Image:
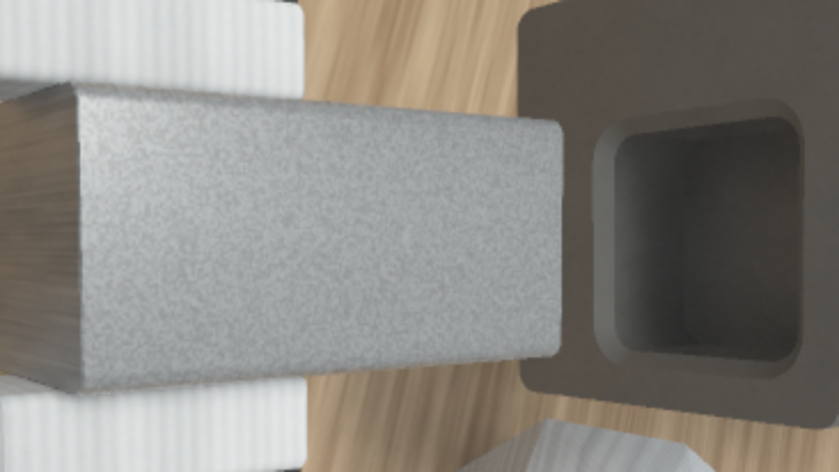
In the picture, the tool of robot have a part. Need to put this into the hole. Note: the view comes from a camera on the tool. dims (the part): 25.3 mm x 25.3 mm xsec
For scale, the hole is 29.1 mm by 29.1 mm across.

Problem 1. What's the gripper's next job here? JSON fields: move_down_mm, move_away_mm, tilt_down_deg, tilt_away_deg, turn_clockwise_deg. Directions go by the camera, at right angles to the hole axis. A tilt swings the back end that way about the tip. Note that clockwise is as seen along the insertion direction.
{"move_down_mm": 0.3, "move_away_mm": -6.4, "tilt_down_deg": 0, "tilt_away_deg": 0, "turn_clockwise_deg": -1}
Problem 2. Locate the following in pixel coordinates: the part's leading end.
(486, 239)
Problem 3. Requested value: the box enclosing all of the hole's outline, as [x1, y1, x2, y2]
[603, 111, 789, 365]
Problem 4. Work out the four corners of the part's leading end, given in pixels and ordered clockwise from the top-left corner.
(421, 136), (564, 118), (561, 357), (420, 340)
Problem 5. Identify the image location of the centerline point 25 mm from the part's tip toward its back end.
(298, 239)
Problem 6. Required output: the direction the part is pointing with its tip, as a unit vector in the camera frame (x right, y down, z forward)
[0.81, -0.04, 0.59]
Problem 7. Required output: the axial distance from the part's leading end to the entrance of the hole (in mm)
27.7
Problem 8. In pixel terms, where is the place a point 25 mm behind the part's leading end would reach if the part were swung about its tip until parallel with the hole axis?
(298, 239)
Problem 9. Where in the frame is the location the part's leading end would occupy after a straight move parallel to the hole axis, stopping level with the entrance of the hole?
(649, 239)
